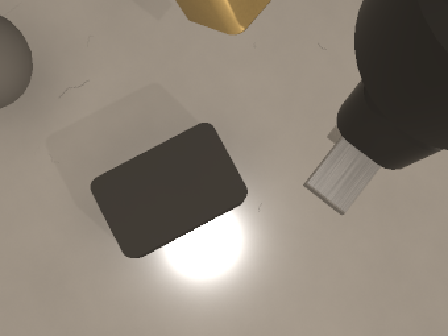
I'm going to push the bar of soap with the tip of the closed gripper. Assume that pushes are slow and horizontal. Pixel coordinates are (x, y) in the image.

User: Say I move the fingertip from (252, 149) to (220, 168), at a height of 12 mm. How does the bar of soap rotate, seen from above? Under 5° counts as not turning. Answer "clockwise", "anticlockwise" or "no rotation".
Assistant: no rotation
